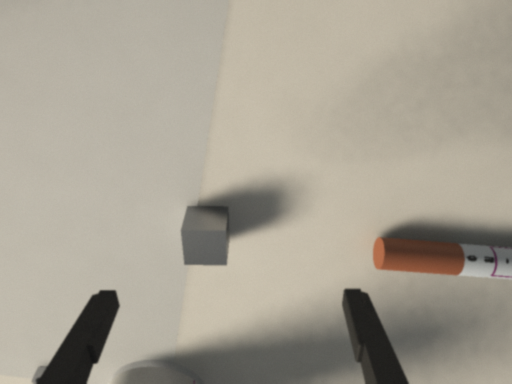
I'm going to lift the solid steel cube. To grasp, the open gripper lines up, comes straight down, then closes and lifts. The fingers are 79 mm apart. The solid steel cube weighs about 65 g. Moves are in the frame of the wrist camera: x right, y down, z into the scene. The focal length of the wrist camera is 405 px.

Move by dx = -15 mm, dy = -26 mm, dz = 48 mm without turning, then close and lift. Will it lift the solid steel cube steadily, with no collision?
Yes
